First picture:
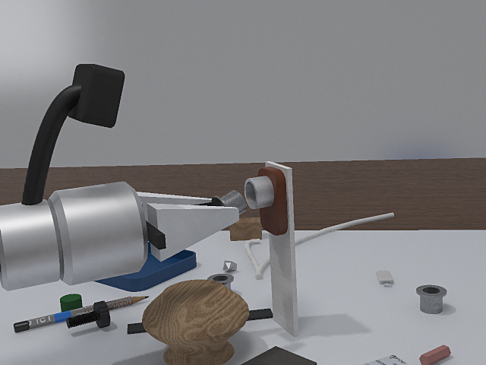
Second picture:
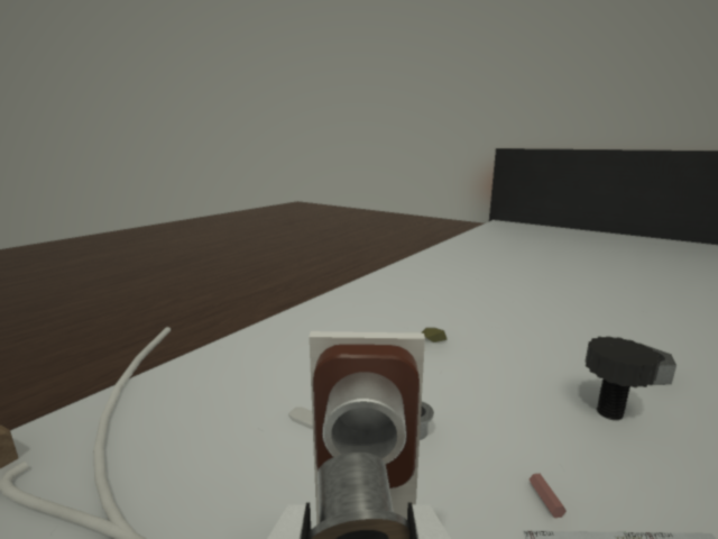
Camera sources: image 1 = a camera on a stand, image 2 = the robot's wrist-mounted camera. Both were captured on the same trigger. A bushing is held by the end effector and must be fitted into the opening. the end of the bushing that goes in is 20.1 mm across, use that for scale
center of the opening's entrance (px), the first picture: (250, 193)
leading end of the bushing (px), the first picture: (239, 200)
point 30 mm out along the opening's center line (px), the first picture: (217, 199)
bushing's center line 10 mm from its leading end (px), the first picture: (229, 206)
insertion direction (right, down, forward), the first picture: [0.91, -0.14, 0.38]
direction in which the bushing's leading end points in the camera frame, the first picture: [0.78, -0.46, 0.43]
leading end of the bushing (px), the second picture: (351, 471)
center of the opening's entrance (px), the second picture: (364, 435)
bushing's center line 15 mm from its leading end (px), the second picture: (357, 527)
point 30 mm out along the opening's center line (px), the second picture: (361, 521)
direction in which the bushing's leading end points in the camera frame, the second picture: [-0.12, -0.58, 0.80]
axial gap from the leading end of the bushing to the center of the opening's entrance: 0.91 cm
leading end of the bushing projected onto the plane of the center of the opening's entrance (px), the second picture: (353, 449)
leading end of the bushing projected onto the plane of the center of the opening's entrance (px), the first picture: (249, 199)

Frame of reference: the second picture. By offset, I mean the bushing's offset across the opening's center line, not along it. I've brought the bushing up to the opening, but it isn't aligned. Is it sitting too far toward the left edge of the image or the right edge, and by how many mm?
The left edge, 3.2 mm

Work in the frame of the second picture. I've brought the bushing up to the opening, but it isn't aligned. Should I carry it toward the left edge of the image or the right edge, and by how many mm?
The right edge, 3.2 mm

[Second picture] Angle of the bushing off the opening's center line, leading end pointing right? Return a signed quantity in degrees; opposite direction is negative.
-10

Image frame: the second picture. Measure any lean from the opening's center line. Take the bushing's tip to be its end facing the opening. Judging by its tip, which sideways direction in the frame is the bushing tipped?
Left

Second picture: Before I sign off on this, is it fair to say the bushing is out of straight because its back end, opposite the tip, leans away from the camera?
Yes

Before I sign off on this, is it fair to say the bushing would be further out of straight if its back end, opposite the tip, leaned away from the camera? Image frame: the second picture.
Yes

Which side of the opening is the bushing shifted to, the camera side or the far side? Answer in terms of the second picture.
The far side, 5.4 mm.

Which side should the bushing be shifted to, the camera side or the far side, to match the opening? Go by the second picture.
The camera side, 5.4 mm.

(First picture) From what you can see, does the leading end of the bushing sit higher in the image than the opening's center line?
no

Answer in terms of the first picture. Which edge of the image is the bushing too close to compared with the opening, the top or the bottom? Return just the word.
bottom
